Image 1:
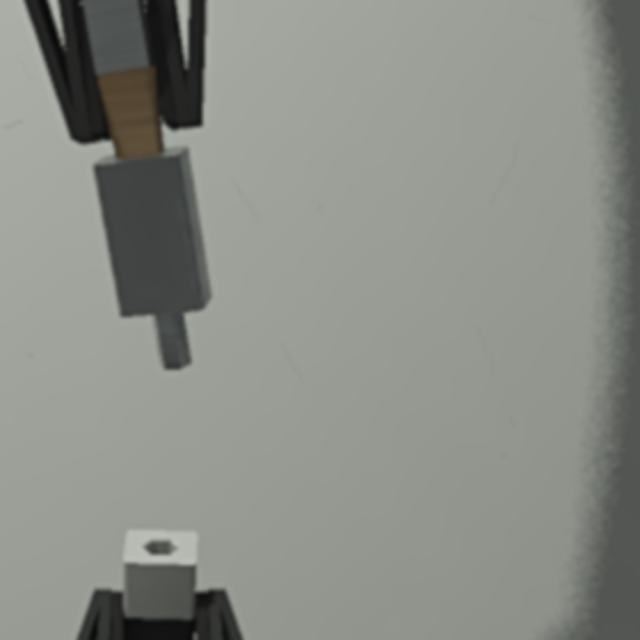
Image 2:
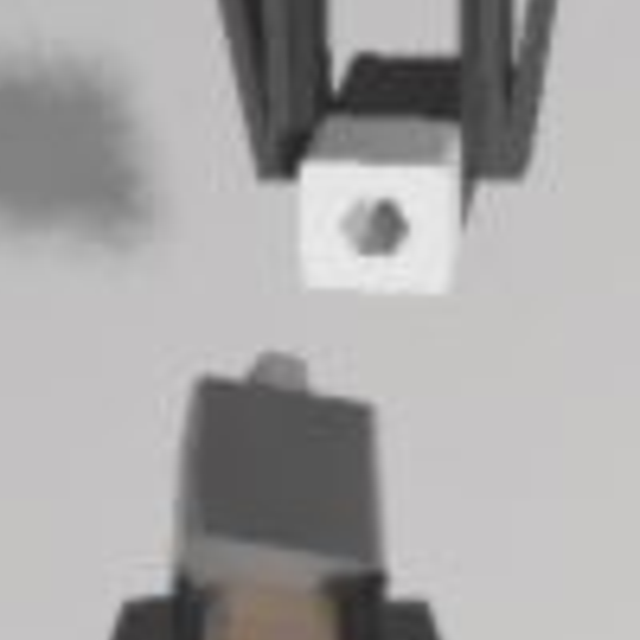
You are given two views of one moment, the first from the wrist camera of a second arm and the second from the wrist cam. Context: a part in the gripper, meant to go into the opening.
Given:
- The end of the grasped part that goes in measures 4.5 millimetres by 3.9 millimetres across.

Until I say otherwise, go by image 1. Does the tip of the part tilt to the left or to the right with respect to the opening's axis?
Right
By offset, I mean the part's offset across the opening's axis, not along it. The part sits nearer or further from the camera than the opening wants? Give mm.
Nearer, 1.7 mm.
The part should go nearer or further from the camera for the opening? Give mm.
Further, 1.7 mm.
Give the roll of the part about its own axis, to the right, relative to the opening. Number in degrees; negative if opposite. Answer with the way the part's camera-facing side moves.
-12.2
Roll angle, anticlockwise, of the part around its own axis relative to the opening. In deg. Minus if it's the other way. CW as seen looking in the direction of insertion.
-12.2
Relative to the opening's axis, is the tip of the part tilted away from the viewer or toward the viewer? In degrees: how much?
Away, 0.2°
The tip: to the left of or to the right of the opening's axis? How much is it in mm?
Right, 1.8 mm
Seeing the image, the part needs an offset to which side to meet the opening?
The left
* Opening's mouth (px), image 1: [161, 546]
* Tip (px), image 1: [176, 365]
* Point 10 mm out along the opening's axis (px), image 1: [161, 485]
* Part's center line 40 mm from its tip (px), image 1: [125, 66]
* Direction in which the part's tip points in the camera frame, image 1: [0.16, 0.91, 0.38]
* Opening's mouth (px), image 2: [373, 228]
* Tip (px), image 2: [278, 379]
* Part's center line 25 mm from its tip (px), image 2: [277, 573]
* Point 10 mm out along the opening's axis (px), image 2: [352, 285]
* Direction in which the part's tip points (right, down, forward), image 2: [0.01, -0.33, 0.94]
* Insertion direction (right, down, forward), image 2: [0.18, -0.34, 0.92]
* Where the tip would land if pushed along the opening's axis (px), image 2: [348, 205]
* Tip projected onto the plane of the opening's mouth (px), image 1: [173, 552]
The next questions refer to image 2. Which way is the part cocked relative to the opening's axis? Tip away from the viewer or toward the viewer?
Away
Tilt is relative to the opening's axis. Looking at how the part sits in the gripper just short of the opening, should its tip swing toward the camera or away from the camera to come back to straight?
Its tip should swing 3.8° toward the camera.
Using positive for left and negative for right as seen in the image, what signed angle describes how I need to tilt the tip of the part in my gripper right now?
-9.1°
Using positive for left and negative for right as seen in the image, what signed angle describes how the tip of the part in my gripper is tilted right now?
9.1°
